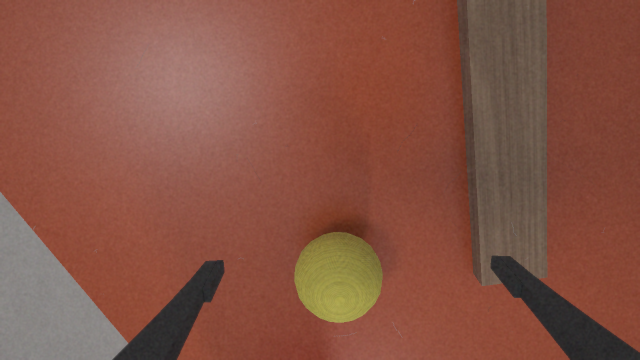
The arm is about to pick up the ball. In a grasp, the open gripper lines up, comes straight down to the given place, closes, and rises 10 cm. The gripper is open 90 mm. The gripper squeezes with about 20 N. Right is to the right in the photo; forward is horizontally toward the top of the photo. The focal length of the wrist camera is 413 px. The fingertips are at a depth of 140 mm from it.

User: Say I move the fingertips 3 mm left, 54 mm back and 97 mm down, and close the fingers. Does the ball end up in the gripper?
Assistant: Yes.

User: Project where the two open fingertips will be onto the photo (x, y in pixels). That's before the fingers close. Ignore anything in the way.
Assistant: [262, 267] and [412, 264]

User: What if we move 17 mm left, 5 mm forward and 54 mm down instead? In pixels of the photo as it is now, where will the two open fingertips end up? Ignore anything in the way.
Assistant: [214, 198] and [409, 195]

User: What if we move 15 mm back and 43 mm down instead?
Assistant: [248, 248] and [449, 244]
